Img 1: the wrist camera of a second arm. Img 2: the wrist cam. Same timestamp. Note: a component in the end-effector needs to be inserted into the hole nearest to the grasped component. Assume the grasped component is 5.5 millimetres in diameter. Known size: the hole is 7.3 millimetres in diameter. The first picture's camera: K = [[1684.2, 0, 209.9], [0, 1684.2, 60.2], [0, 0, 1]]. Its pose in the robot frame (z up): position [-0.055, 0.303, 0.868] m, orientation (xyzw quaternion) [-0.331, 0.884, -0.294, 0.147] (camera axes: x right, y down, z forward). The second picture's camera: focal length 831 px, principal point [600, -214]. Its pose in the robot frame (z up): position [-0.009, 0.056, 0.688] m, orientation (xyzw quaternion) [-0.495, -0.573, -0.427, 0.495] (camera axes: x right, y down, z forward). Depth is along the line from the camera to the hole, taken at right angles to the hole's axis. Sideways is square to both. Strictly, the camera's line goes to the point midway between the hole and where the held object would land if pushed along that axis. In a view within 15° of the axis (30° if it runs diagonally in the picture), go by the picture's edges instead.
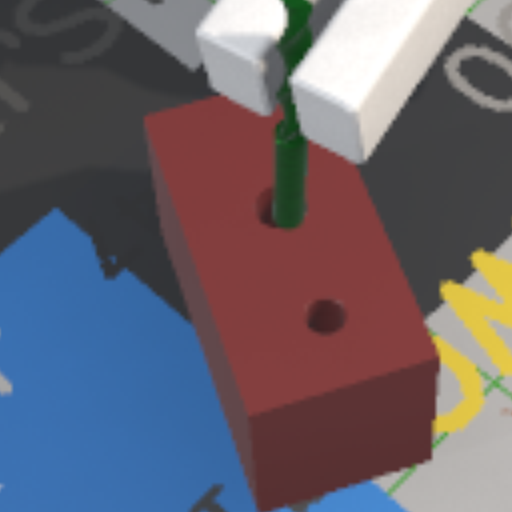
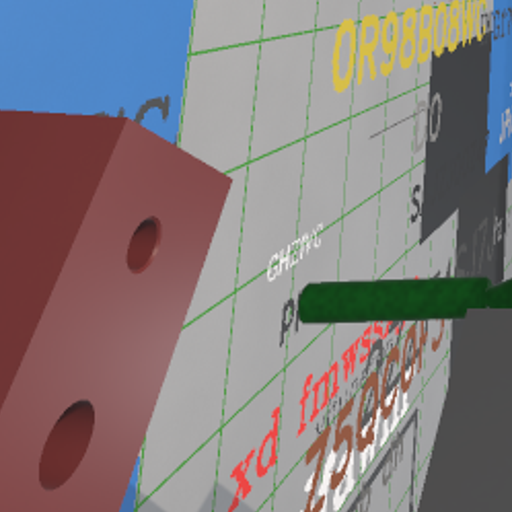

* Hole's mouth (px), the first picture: [324, 315]
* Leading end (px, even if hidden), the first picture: [288, 217]
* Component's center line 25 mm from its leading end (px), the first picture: [291, 144]
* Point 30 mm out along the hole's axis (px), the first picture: [322, 226]
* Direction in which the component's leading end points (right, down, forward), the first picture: [0.03, 0.54, 0.84]
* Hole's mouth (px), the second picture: [144, 244]
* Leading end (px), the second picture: [304, 303]
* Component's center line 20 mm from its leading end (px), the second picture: [429, 298]
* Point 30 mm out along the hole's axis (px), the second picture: [320, 260]
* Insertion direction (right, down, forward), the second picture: [-0.99, 0.00, 0.15]
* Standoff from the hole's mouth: 27 mm
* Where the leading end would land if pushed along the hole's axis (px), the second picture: [144, 288]
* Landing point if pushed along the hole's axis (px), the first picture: [293, 297]
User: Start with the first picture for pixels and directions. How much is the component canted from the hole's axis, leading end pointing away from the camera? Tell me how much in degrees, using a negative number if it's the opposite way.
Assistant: 6
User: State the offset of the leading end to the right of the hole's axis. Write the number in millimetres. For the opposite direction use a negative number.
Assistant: -6
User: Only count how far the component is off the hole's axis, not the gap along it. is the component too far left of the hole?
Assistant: yes
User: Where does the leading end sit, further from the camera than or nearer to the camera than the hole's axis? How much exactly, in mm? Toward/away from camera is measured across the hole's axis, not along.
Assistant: 4 mm further
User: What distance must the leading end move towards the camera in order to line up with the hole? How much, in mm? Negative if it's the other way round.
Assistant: 4
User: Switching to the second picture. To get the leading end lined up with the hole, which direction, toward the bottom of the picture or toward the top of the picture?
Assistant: Up
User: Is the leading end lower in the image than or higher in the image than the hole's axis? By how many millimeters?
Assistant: 6 mm lower
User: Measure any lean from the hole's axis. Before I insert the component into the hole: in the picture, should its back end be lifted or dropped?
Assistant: Dropped
